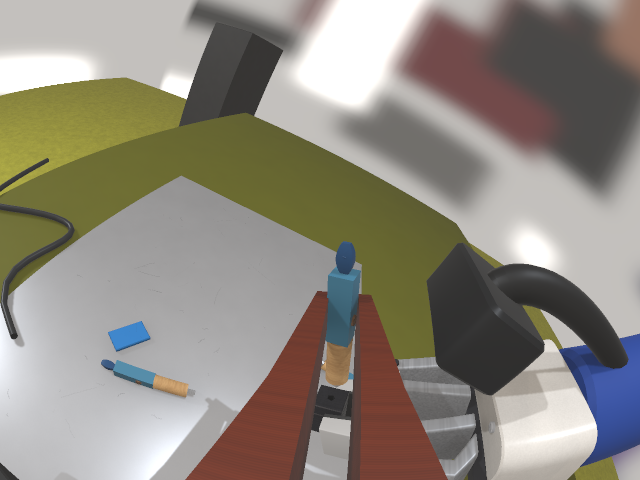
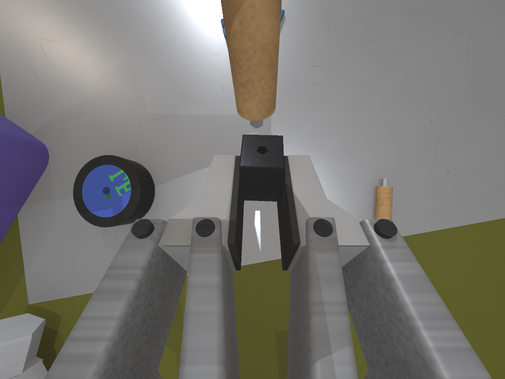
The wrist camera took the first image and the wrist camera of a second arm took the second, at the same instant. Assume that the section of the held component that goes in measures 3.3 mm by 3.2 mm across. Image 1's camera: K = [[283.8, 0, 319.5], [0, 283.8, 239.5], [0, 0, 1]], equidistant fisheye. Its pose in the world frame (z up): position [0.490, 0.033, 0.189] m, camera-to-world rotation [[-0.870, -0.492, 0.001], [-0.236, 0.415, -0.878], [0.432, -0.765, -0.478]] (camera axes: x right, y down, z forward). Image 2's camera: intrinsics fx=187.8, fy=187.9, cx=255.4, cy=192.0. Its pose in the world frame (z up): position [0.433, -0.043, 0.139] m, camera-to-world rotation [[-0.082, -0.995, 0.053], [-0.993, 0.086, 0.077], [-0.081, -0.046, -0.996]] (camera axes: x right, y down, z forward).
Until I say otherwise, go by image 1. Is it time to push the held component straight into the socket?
No. Turn the held component 6° counterclockwise, as seen from its tail end. Shift the held component 2 mm left and 2 mm to the far side. Then guide it straight in.
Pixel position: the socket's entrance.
(331, 397)
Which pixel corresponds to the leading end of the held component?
(336, 385)
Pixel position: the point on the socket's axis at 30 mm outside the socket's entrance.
(335, 351)
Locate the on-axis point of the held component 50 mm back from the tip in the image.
(343, 288)
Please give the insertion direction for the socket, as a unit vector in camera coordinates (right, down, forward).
[-0.03, 0.94, 0.34]
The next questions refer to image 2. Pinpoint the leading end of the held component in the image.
(256, 124)
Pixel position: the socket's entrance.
(262, 149)
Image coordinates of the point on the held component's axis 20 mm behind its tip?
(252, 30)
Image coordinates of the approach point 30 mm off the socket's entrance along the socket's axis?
(266, 38)
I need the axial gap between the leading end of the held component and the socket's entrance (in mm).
12 mm
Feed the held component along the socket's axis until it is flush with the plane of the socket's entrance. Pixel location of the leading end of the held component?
(256, 154)
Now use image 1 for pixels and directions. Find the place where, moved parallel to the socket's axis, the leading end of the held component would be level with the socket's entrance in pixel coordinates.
(334, 401)
